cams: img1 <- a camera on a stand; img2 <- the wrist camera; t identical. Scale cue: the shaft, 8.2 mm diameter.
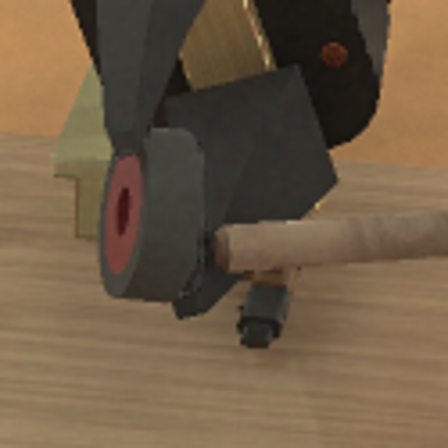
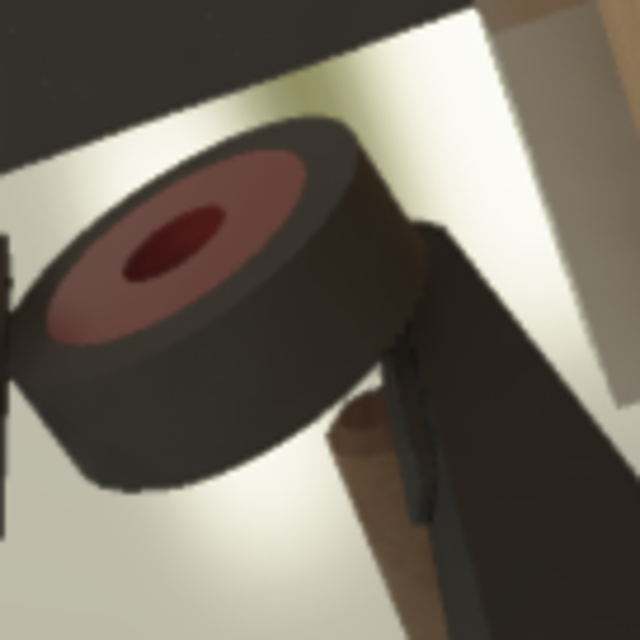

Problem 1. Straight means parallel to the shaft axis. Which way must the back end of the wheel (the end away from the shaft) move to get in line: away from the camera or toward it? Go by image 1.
Away from the camera
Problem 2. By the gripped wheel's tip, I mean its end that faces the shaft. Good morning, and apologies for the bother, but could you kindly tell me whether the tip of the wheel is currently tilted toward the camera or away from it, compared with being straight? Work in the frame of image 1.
Away
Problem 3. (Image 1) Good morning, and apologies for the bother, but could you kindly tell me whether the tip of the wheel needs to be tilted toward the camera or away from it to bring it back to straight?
Toward
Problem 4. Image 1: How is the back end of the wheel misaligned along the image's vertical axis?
Tilted up
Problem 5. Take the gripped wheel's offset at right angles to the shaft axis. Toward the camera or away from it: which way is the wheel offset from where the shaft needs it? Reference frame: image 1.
Toward
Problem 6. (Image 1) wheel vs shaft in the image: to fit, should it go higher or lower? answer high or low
low
